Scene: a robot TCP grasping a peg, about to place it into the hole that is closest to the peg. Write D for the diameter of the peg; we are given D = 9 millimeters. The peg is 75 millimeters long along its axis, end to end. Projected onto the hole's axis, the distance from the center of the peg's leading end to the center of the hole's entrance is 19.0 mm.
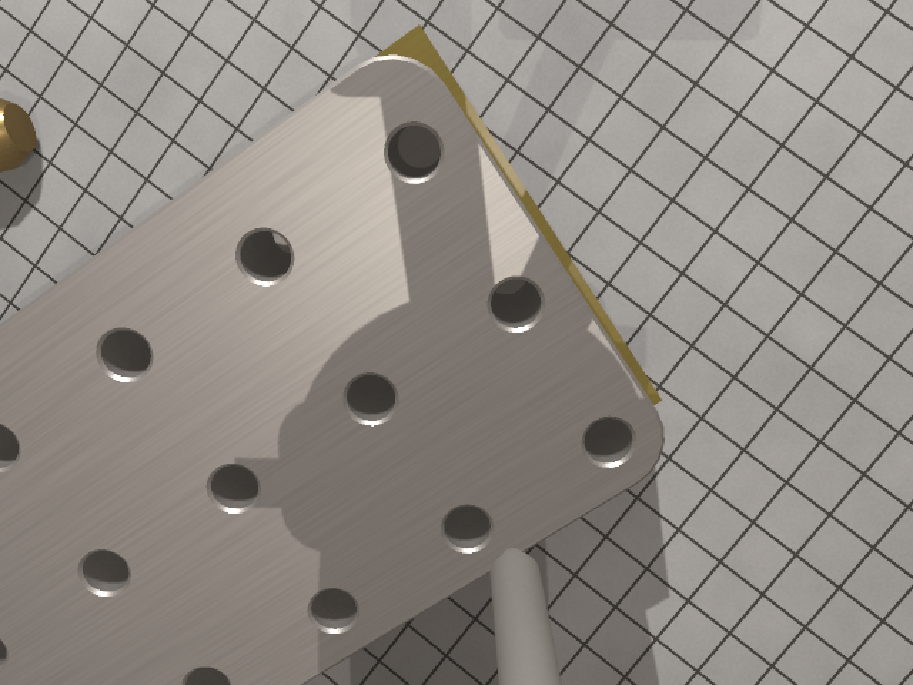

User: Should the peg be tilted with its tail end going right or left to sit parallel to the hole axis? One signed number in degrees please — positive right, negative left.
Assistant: 0
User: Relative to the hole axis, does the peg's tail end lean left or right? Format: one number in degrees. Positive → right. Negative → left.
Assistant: 0
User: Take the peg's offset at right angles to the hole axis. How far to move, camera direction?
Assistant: 3.2 mm away from the camera.
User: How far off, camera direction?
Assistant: 3.2 mm too close to the camera.
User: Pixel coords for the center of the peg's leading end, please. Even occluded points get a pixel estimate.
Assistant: [512, 559]
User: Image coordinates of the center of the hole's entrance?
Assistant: [467, 529]
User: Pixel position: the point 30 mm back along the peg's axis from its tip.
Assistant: [526, 661]
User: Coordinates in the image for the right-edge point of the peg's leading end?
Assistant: [525, 558]
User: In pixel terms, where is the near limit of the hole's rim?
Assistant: [465, 507]
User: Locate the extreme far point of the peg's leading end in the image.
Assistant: [513, 569]
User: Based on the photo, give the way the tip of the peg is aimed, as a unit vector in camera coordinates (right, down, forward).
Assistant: [-0.01, -0.27, 0.96]
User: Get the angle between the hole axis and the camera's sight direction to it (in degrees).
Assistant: 28°
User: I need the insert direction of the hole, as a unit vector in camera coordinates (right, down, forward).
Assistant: [-0.01, -0.27, 0.96]
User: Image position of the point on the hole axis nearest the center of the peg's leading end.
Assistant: [469, 578]
